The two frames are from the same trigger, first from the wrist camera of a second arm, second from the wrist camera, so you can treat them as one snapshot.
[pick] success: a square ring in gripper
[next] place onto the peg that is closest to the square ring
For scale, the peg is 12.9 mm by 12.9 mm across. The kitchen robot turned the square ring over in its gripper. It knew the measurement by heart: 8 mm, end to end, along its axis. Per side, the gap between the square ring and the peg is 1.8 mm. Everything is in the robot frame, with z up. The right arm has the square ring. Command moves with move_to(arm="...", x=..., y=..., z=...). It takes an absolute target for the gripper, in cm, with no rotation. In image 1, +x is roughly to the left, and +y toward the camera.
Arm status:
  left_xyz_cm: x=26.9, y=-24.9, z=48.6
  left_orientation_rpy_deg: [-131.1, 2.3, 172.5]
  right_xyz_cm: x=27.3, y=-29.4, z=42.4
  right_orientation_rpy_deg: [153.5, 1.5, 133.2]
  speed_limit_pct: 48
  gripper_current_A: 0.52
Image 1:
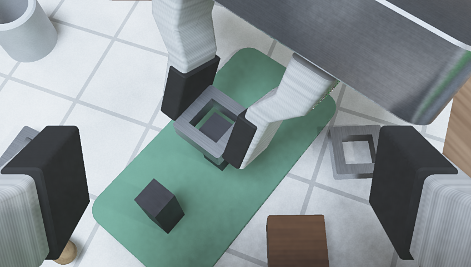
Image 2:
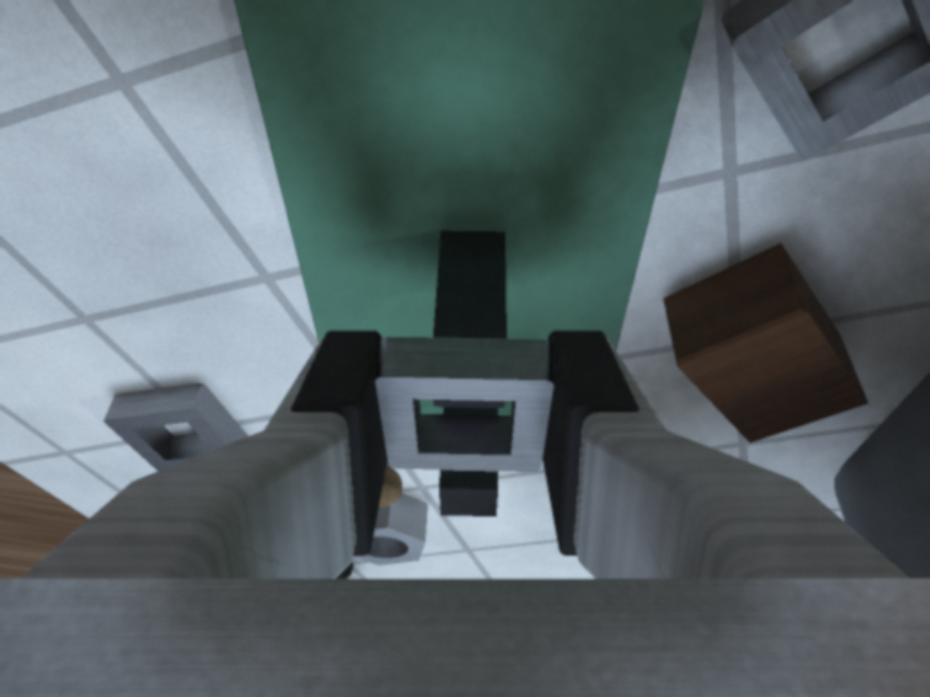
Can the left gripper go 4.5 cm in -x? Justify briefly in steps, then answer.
Now at x=26.9, y=-24.9, z=48.6
Move by x=-4.5, y=0.0, z=0.0
x: 26.9 - 4.5 = 22.4
y: -24.9 + 0.0 = -24.9
z: 48.6 + 0.0 = 48.6
Answer: move_to(arm="left", x=22.4, y=-24.9, z=48.6)
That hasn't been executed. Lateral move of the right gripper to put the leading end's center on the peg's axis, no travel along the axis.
move_to(arm="right", x=27.2, y=-29.4, z=42.4)
